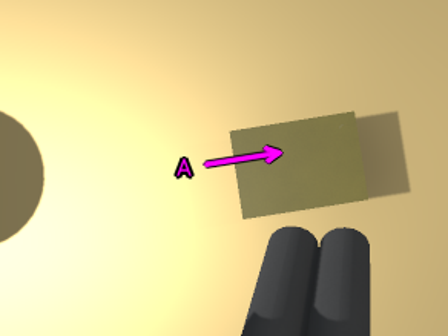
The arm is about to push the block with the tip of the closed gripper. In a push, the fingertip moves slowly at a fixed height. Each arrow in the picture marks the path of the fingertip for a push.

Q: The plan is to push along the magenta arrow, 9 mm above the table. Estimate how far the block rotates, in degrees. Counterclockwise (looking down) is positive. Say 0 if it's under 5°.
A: -10
